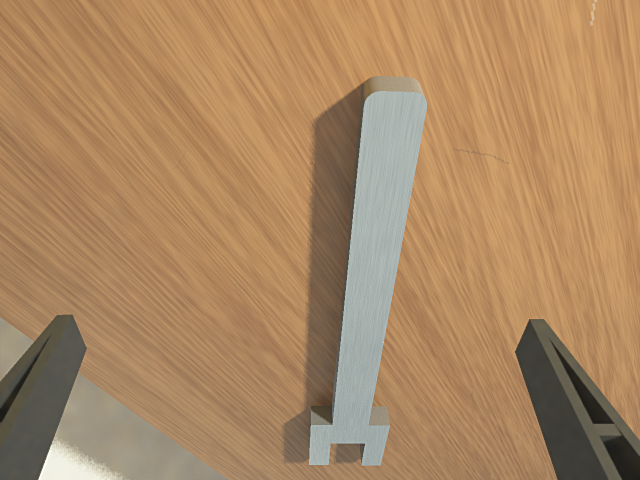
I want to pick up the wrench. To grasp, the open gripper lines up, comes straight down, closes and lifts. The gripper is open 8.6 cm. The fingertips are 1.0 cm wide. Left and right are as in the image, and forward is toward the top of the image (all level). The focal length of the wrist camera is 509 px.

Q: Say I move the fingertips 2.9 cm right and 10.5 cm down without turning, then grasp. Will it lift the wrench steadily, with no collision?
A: No.

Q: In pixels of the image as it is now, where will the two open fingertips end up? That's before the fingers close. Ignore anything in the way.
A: [267, 95] and [510, 101]

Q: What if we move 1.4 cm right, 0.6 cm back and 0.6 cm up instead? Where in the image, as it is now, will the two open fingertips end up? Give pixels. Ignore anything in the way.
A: [153, 376] and [597, 378]

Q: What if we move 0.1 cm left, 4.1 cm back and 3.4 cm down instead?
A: [157, 331] and [446, 333]

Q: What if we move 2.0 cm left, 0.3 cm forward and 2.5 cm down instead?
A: [25, 238] and [405, 243]

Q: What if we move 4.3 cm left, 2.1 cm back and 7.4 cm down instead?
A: [44, 198] and [306, 202]

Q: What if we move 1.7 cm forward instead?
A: [48, 265] and [547, 271]
